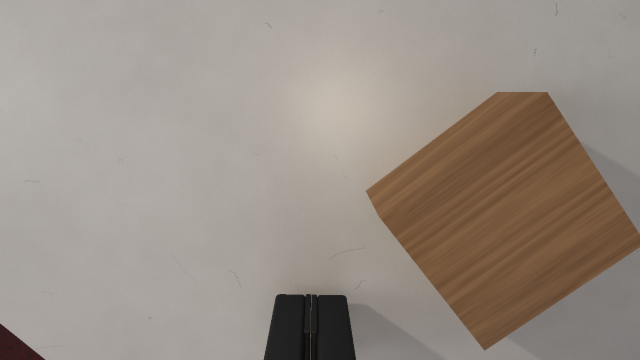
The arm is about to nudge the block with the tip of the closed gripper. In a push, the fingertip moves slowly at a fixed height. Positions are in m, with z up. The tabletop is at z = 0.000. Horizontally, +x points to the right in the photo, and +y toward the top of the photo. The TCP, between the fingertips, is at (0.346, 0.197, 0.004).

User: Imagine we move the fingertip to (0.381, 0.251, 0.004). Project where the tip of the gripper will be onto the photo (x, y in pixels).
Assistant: (413, 177)

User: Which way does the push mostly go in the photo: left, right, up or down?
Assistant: up

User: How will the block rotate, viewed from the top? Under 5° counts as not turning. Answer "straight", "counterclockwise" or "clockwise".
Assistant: clockwise

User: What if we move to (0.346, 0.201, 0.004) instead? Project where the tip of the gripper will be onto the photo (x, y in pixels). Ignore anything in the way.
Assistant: (310, 313)

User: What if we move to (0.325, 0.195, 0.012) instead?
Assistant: (247, 341)
